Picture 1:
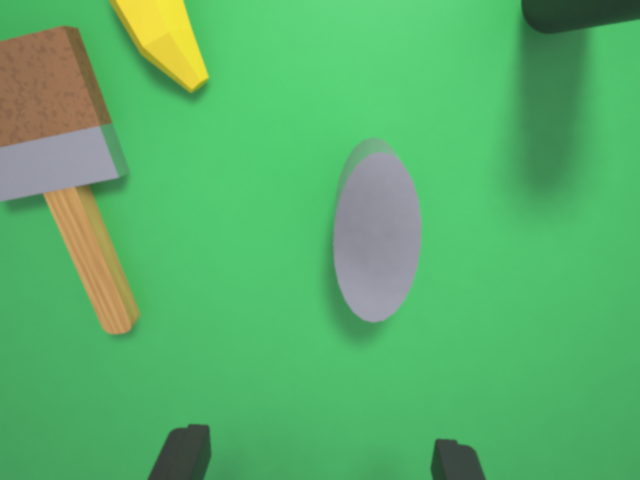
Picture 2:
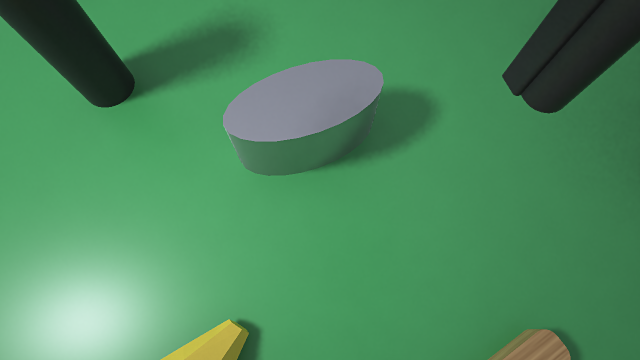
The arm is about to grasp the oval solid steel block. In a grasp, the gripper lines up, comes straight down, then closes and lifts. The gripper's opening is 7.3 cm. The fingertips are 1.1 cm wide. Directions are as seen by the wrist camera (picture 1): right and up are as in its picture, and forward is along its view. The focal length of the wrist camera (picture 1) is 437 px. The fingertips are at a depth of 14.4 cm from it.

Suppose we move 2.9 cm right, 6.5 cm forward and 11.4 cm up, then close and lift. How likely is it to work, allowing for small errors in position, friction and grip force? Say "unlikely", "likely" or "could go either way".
unlikely
